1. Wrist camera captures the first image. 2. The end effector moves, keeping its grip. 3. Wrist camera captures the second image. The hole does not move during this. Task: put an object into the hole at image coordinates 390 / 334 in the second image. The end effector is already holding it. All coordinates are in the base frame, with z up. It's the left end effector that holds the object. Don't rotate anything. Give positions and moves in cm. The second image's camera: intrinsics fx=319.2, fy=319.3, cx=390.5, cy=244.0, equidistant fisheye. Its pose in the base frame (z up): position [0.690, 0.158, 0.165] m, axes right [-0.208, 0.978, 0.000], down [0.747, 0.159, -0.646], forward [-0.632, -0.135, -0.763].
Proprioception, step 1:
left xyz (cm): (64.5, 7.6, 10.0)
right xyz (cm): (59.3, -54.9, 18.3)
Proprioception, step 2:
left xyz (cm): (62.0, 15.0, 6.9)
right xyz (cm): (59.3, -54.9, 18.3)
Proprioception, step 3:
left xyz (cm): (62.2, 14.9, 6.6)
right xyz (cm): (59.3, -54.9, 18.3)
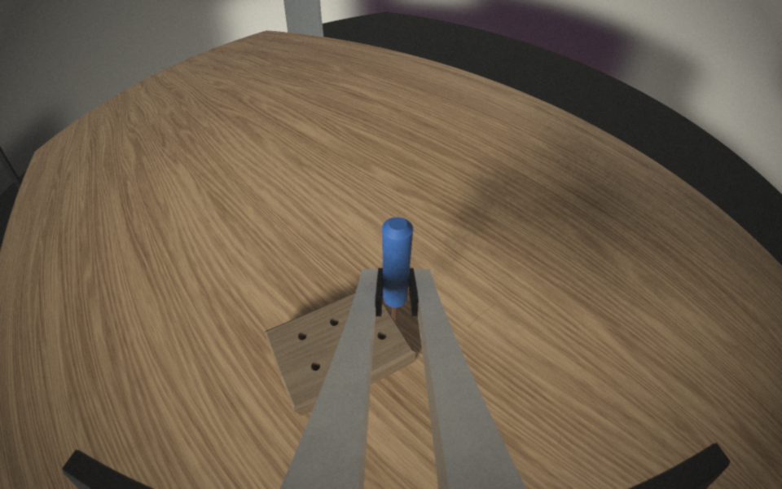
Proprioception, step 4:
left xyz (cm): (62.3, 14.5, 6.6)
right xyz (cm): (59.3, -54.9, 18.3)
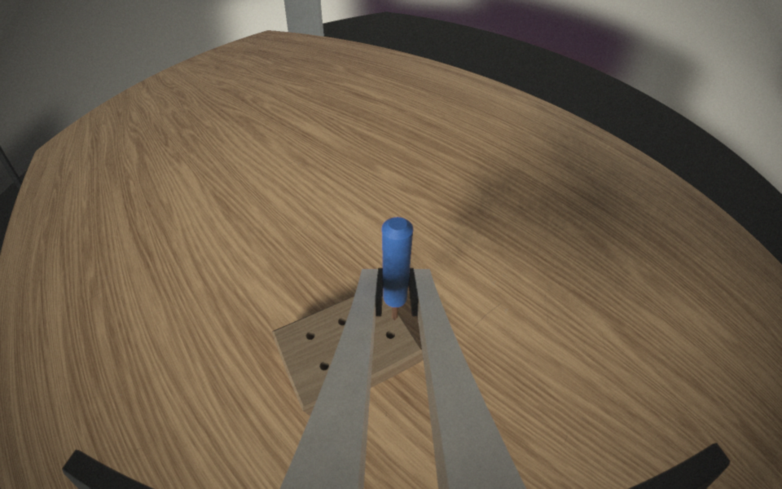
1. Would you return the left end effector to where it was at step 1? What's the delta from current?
(2.2, -6.9, 3.4)

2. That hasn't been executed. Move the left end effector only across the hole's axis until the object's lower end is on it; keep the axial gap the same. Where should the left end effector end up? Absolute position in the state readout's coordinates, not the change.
(62.7, 14.4, 6.6)
